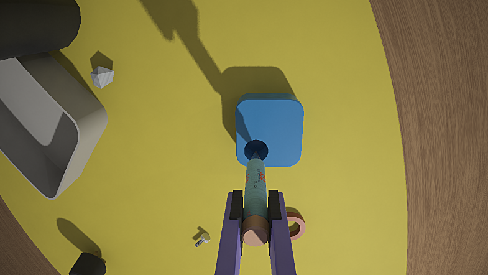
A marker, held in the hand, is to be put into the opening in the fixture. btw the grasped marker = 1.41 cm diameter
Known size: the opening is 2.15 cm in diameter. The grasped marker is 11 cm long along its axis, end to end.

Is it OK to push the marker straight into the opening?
Yes. It's lined up and straight, so push it straight in.
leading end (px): [255, 151]
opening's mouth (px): [256, 151]
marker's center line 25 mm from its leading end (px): [255, 164]
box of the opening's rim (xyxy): [244, 139, 268, 162]
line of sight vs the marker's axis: 23 deg
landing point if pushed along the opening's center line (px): [255, 151]
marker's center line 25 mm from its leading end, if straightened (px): [255, 164]
